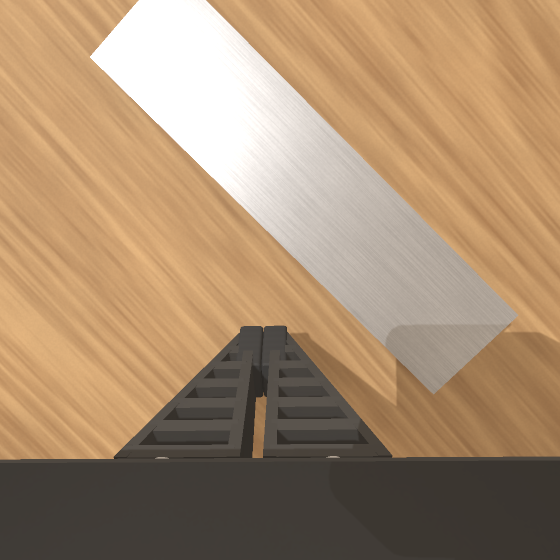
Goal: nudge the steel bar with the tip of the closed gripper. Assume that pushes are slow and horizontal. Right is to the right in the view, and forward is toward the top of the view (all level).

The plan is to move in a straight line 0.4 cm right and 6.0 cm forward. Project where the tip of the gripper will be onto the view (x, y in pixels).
[277, 157]

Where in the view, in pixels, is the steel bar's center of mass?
[306, 192]

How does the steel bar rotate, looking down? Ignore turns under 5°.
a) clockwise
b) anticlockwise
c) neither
a
